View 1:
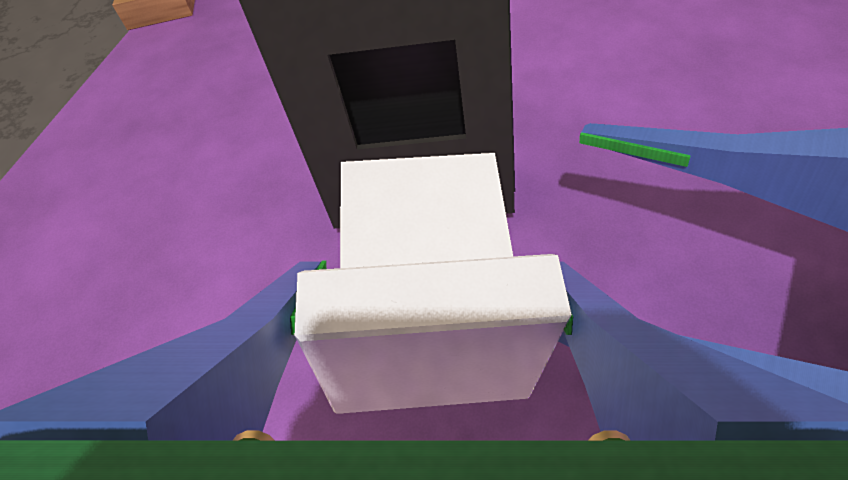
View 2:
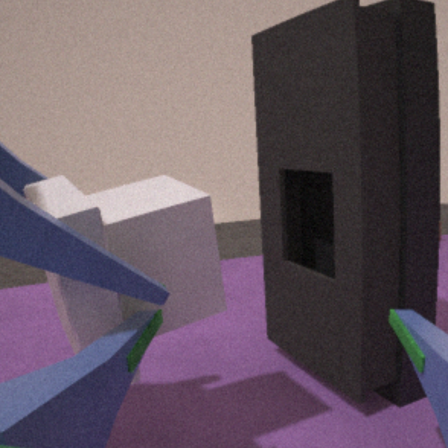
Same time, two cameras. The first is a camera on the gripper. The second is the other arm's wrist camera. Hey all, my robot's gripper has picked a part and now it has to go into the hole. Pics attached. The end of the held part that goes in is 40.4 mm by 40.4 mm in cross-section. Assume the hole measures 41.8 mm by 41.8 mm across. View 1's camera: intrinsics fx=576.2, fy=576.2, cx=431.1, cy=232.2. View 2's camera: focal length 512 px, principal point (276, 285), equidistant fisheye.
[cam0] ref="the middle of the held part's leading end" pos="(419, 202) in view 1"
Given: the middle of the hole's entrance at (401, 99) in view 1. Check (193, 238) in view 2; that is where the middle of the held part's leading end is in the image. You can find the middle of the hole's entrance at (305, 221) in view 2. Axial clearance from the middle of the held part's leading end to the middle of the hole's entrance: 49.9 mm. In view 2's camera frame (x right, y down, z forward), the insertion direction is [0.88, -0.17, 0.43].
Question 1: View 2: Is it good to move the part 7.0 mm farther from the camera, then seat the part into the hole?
Not yet. Tilt the part's back end 8.0° up in the image and 2.0° farther from the camera, pivoting on its leading end. Roll it 7.5° counterclockwise, as seen from its back end. Then make that move, and slide it straight in.
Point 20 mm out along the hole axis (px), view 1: (399, 138)
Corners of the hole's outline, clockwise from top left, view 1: (327, 54), (455, 39), (466, 138), (356, 149)
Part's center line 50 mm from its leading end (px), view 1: (433, 367)
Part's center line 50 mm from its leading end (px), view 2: (57, 282)
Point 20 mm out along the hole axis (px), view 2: (261, 227)
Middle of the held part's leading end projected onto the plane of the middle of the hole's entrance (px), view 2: (314, 221)
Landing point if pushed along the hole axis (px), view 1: (420, 95)
